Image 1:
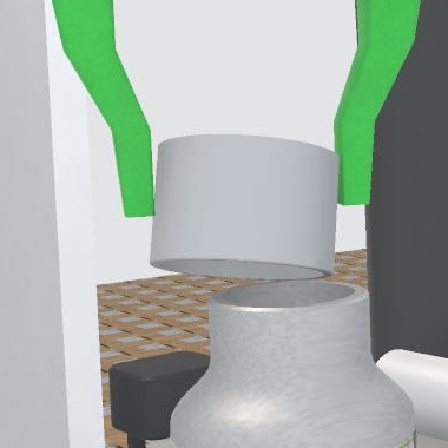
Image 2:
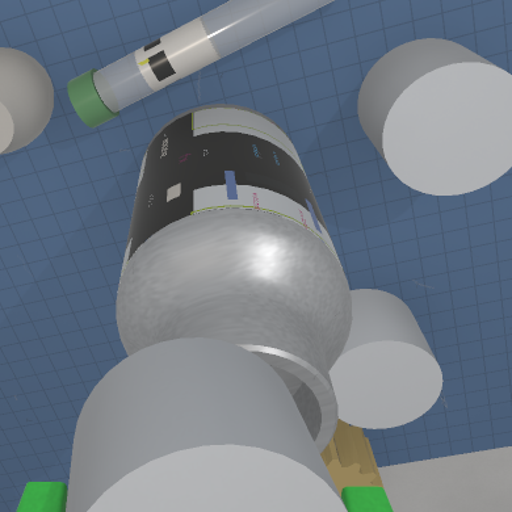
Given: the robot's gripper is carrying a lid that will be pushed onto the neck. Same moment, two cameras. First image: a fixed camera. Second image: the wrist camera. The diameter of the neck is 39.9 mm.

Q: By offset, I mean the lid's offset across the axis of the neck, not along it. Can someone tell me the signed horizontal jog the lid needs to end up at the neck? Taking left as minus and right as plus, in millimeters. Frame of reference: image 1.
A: +11.3 mm
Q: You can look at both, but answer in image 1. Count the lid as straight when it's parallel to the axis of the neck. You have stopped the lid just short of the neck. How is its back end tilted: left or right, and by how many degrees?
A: Right, 6°
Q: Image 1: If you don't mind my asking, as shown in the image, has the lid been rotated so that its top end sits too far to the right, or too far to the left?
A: Its top end sits 6° too far to the right.
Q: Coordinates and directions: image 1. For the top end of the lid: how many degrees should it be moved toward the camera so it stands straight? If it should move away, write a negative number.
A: +15°
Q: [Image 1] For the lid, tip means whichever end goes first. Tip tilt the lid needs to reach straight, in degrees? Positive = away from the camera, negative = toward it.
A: +15°
